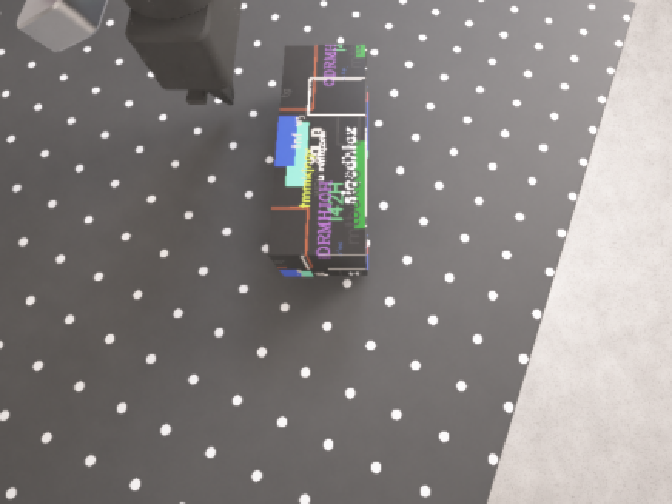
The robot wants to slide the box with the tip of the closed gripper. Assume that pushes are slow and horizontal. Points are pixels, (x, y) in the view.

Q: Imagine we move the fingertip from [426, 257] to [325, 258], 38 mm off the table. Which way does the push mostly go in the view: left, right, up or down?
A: left

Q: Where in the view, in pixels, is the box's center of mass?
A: [325, 158]

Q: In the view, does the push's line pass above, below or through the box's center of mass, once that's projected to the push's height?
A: Below it

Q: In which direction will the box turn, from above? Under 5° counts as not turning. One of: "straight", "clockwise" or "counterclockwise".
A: clockwise
